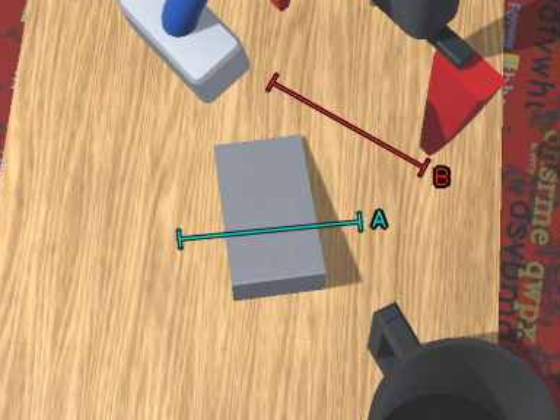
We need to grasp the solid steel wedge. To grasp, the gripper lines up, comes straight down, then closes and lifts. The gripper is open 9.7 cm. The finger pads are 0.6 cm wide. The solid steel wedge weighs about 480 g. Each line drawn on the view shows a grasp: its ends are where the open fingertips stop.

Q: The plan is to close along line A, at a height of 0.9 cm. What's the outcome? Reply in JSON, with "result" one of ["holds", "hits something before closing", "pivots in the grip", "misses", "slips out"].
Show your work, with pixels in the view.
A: Open fingertips: (179, 239) and (359, 221)
Way in: clear.
The fingers overlap it by 0.9 cm from their tips.
Width at the pads: 4.8 cm
Once gripped, the pads press on it head-on.
Weight: about 480 g
Center of mass: (270, 231), 0.1 cm horizontally from the middle of where it's gripped
The pads can hold that.
Answer: {"result": "holds"}
